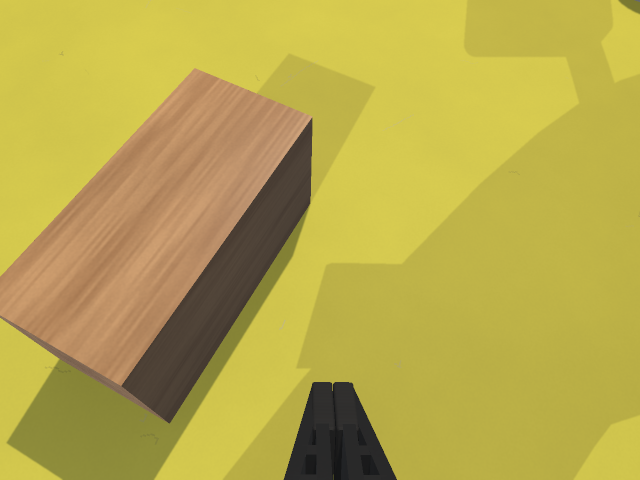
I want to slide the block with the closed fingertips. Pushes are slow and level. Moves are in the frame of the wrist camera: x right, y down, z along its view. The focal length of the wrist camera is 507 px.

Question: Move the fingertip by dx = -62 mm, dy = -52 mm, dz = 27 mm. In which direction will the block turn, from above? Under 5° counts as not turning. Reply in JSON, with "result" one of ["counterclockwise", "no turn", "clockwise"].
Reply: {"result": "clockwise"}

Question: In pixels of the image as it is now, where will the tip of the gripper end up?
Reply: (145, 228)

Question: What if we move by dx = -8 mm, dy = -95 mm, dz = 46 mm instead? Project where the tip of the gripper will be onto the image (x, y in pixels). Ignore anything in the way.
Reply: (308, 113)
